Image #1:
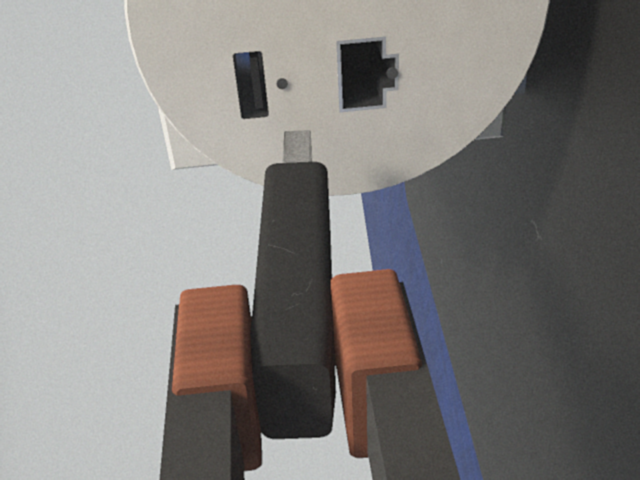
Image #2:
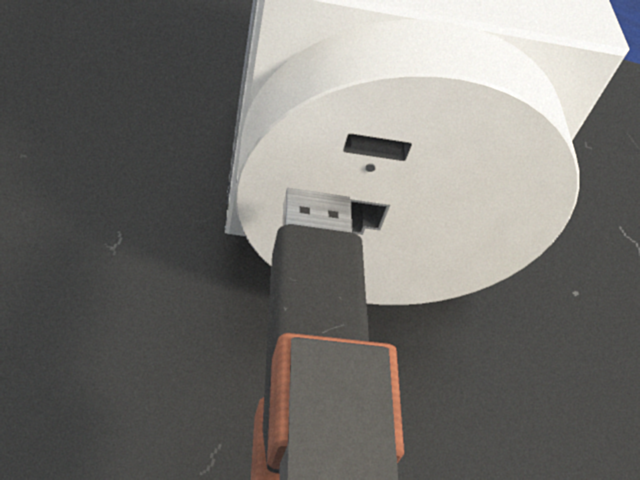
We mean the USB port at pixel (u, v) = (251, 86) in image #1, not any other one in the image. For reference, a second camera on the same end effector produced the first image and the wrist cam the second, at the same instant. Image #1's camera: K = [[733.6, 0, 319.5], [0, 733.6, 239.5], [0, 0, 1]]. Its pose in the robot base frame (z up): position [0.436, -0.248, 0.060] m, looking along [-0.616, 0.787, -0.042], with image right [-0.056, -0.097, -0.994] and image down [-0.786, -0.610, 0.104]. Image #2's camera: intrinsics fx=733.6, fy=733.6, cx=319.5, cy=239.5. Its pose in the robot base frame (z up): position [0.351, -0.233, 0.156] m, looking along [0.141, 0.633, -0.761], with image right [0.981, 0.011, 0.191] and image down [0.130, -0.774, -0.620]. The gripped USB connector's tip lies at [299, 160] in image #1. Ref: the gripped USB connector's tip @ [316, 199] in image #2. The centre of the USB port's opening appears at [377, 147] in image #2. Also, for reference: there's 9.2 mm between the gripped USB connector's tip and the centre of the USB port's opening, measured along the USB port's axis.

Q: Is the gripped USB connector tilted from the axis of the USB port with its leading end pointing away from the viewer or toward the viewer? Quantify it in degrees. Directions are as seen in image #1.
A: 0.0 degrees
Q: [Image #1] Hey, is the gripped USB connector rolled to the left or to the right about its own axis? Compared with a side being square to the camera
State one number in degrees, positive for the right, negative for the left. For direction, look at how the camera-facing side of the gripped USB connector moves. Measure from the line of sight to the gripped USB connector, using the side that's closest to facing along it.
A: -4.8
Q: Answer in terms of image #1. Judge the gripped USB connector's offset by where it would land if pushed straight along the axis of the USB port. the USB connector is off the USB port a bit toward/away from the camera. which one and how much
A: away, 10 mm
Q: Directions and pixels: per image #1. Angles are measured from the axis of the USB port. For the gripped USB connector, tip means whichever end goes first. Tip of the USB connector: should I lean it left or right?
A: Left.
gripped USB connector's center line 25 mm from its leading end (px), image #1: [297, 251]
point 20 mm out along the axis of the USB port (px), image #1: [254, 144]
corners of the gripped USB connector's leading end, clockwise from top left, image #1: [283, 130], [310, 129], [314, 188], [289, 189]
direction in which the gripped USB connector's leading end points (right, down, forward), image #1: [-0.01, -0.62, 0.79]
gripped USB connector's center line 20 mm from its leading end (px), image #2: [316, 280]
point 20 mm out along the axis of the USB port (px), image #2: [381, 227]
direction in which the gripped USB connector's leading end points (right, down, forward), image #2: [-0.01, -0.72, 0.70]
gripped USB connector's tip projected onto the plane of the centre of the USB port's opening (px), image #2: [317, 165]
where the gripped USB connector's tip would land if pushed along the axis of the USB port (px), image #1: [295, 134]
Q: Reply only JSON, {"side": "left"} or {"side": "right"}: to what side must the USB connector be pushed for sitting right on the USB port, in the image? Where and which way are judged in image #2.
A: {"side": "right"}
